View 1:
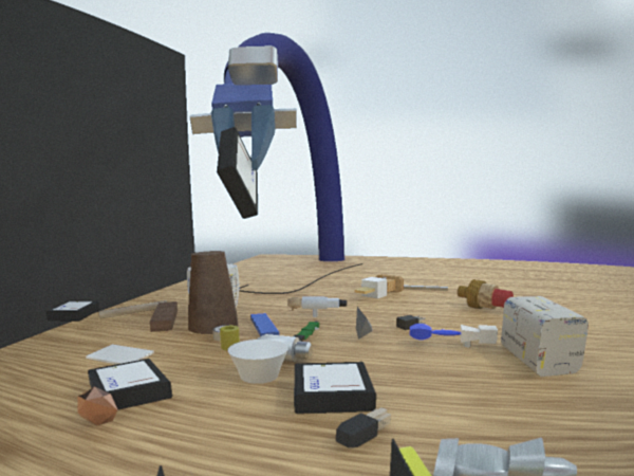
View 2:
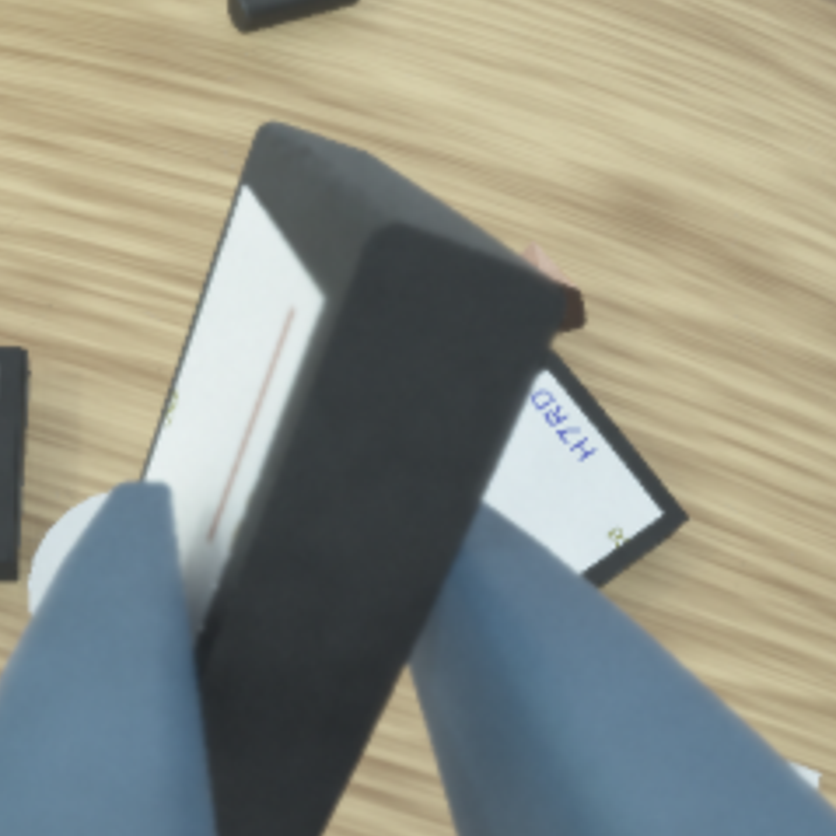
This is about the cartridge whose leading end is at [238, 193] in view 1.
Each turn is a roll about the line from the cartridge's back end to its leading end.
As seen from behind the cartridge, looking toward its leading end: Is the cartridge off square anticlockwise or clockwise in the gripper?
Clockwise

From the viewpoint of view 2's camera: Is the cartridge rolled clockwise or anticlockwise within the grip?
Clockwise

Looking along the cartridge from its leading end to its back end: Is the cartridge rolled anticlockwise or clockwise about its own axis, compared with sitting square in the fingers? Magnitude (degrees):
Anticlockwise, 17°
